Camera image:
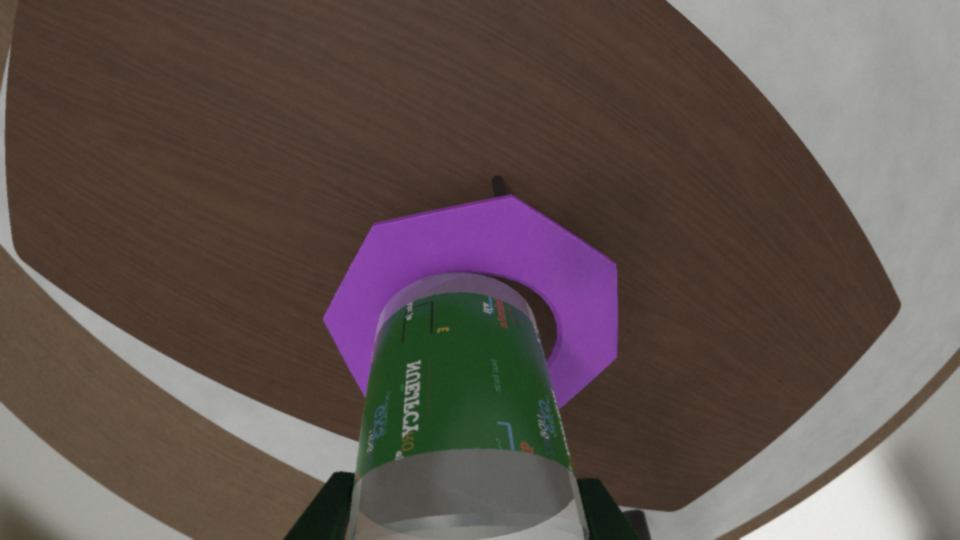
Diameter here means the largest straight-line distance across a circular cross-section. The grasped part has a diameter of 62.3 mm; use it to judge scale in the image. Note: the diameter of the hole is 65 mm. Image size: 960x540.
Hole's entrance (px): (480, 343)
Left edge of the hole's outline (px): (402, 343)
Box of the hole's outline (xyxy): [401, 277, 557, 394]
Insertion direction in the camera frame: [-0.03, -0.52, 0.85]
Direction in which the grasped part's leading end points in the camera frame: [-0.07, -0.55, 0.83]
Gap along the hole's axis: 4.4 mm
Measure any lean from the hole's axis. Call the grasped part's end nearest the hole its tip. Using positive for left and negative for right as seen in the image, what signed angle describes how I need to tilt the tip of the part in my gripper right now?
-3°
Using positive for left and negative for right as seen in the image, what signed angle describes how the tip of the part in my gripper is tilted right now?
3°
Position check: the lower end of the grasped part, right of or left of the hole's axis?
Left
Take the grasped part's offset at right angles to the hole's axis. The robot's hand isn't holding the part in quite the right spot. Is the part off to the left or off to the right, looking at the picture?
It's off to the left.
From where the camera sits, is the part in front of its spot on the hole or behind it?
in front
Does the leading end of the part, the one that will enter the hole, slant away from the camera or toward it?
toward
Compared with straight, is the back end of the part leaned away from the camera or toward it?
Away from the camera
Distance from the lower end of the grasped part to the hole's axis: 12.5 mm
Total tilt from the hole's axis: 3 degrees
